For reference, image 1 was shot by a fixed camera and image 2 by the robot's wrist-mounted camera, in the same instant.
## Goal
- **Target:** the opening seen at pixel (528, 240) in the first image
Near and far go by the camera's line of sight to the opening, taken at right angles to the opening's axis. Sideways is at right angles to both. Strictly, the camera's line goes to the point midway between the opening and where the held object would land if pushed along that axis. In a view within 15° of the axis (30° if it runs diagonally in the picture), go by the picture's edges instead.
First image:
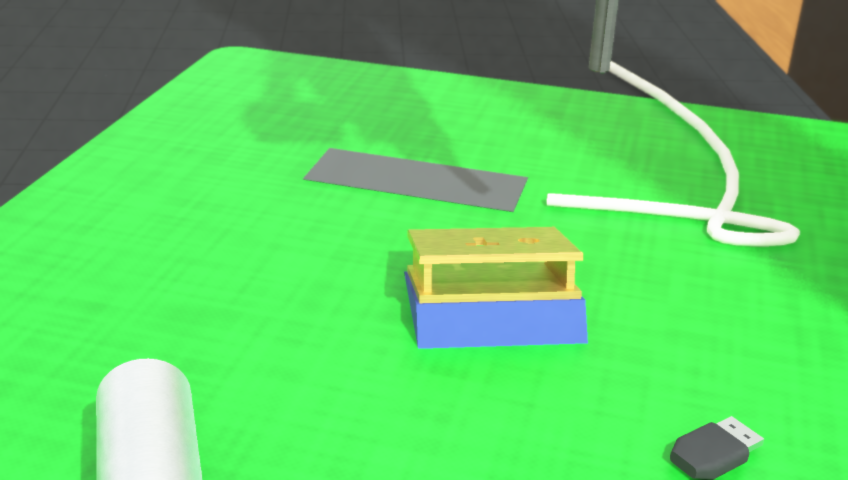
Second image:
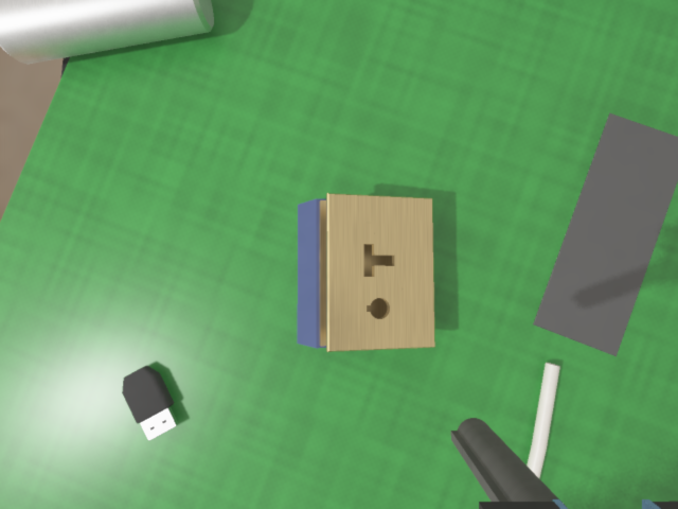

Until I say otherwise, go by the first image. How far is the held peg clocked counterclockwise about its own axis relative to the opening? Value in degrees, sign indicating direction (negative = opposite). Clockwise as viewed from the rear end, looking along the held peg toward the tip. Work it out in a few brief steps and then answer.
Across its tip, its midline runs from [590, 69] to [608, 69]
Matched to the opening, that would run from [590, 69] to [608, 69]
So it's rolled about 0°
So: 0
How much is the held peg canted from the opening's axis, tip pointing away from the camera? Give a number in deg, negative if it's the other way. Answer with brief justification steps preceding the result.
If it were straight, the held peg would be seen about 86° from end-on
It's seen about 72° from end-on
Its rear end leans 86 - 72 = 14° towards the camera, so its tip points away from the camera
So: 14
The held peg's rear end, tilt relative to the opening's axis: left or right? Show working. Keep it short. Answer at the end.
Tip at [599, 69]
20 mm back along its center line: [605, 18]
If it were straight, that would be at [601, 16]
The difference has a component of 3.5 px right
At about 2.67 px/mm, that's 3.5 / 2.67 = 1.3 mm
Its rear end leans asin(1.3 / 20) = 4° that way, so its tip points left
So: Right
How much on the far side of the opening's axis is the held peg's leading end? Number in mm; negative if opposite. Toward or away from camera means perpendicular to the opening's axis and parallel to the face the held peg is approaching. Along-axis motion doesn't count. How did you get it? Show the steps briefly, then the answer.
The first image: tip at [599, 69], opening at [528, 240]
The second image: tip at [473, 434], opening at [379, 308]
Let g be the gap along the axis, d the offset away from the first image's camera, and s the offset to the right in the first image
s ≈ 24.9 mm
In the first image it looks 67.0 mm out along the axis: 0.97 g + 0.23 d - 0.01 s = 67.0
In the second image it looks 27.1 mm out along the axis: 0.33 g + 0.94 d - 0.05 s = 27.1
Solving: g = 67.8 mm, d = 6.3 mm
So: 6.3
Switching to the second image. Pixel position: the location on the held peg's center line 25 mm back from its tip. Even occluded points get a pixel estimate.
[516, 487]
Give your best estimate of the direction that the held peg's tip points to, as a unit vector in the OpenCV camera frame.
[0.02, 0.06, 1.00]
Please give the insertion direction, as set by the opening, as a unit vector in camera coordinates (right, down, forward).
[-0.23, 0.06, 0.97]
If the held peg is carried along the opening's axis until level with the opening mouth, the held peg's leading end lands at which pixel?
[380, 373]
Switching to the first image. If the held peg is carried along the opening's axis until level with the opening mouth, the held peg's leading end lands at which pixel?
[591, 239]
